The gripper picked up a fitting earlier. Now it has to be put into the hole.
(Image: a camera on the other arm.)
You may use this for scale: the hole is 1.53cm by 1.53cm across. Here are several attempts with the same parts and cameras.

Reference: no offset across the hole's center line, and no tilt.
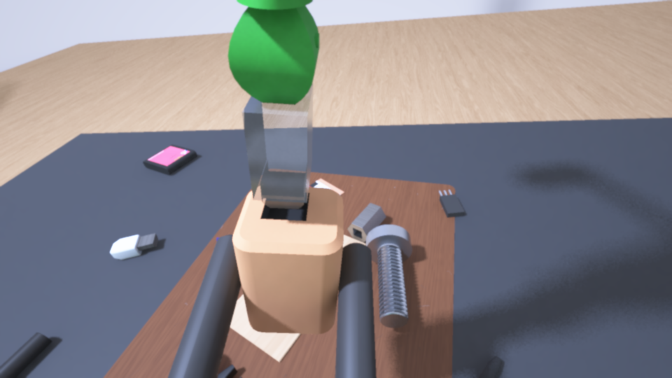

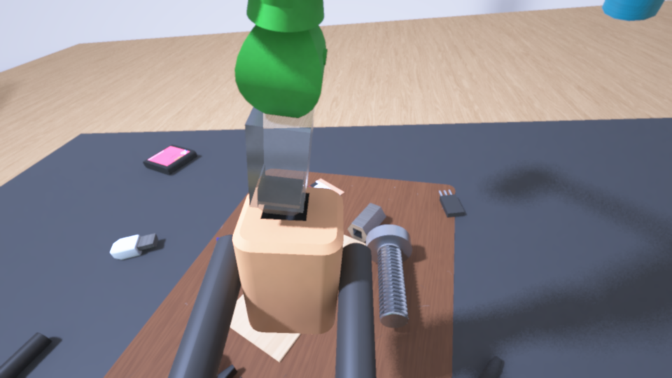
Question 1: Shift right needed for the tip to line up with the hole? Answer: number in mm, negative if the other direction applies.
1.7

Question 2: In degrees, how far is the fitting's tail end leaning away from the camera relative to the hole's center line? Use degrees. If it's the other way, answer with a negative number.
-3

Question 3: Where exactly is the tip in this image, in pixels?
(281, 204)

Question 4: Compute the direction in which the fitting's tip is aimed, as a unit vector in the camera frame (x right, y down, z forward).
[-0.14, 0.75, 0.64]

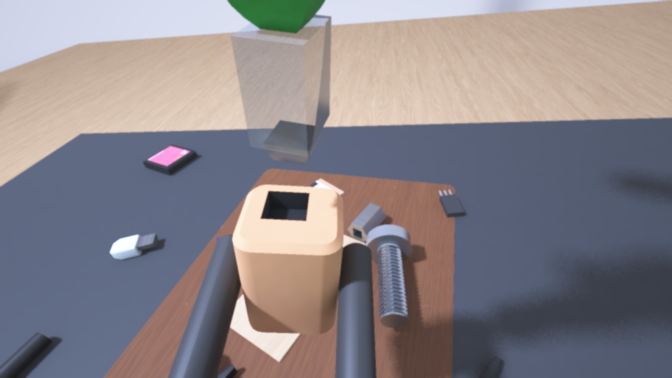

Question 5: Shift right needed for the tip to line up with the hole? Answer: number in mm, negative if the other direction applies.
-3.3

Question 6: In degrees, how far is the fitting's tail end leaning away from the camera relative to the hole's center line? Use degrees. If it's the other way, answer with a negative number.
-4

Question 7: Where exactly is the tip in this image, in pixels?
(294, 153)

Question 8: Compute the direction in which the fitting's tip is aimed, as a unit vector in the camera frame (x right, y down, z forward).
[-0.04, 0.74, 0.68]

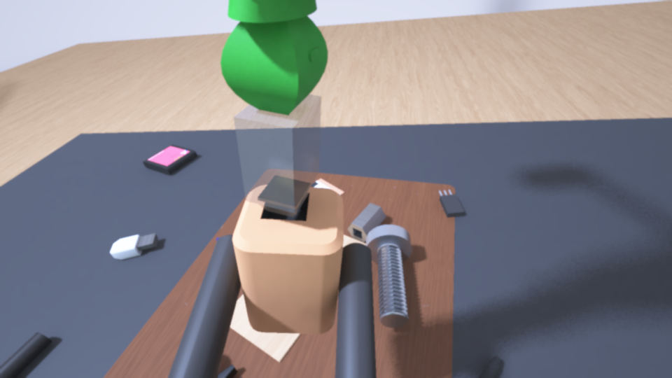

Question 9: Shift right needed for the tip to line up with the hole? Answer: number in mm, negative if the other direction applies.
0.2

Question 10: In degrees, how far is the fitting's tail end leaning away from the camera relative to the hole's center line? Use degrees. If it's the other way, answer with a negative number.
0

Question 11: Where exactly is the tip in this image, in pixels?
(285, 205)

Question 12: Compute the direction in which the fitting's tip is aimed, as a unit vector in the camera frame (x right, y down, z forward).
[-0.07, 0.79, 0.61]

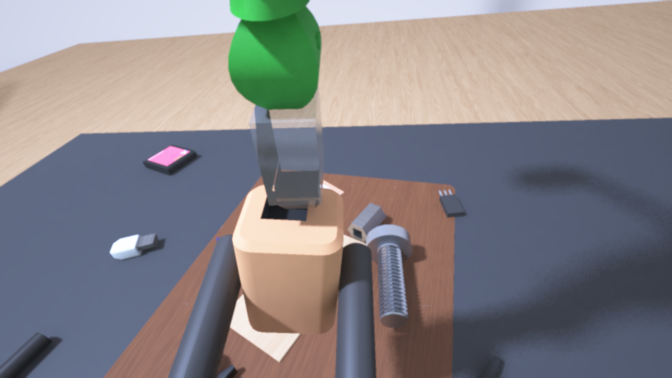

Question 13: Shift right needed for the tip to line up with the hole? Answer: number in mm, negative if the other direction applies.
-5.3

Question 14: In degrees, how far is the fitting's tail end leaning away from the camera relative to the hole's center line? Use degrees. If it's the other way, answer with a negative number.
-4

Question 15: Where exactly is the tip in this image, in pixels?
(301, 198)

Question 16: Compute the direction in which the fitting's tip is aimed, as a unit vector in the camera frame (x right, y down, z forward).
[0.02, 0.74, 0.68]

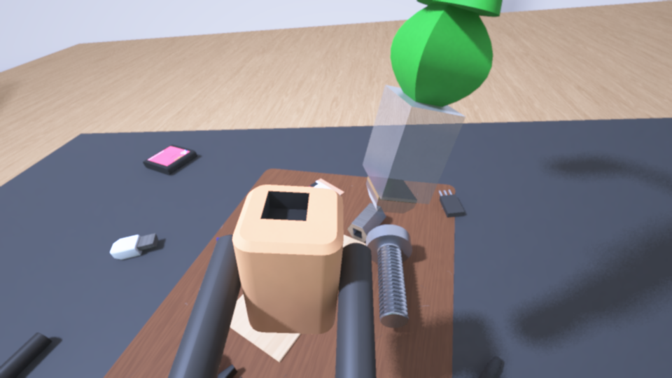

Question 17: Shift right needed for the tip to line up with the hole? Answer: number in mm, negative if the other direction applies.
-34.7

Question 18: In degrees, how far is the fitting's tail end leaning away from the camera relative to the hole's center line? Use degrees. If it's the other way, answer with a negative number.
9

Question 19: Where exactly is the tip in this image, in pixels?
(386, 204)

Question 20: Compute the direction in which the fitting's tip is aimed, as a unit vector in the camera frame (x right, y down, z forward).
[-0.22, 0.85, 0.48]

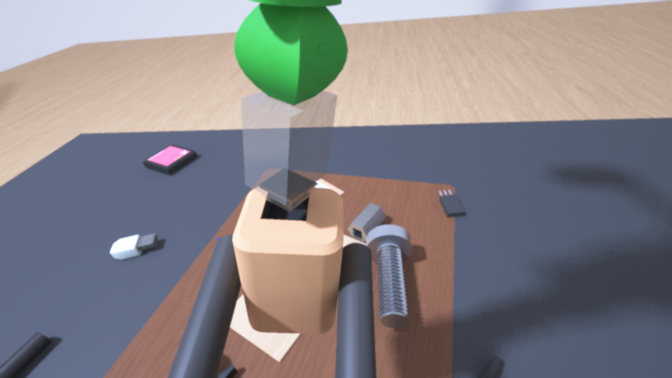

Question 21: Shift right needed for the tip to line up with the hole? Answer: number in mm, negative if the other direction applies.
-0.5

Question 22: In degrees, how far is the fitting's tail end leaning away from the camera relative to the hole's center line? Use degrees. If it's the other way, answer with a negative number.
1

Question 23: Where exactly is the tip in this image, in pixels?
(287, 199)

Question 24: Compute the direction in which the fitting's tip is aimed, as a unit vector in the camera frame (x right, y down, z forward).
[-0.14, 0.80, 0.58]

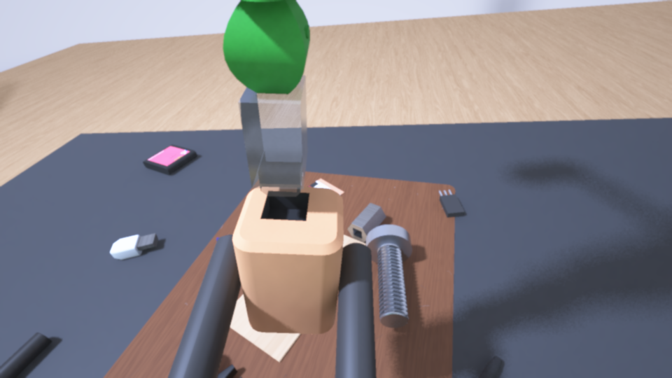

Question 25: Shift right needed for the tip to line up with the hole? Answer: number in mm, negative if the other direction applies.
0.6

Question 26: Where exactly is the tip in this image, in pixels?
(283, 188)

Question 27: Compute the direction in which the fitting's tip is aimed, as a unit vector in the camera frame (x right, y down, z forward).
[-0.05, 0.79, 0.61]
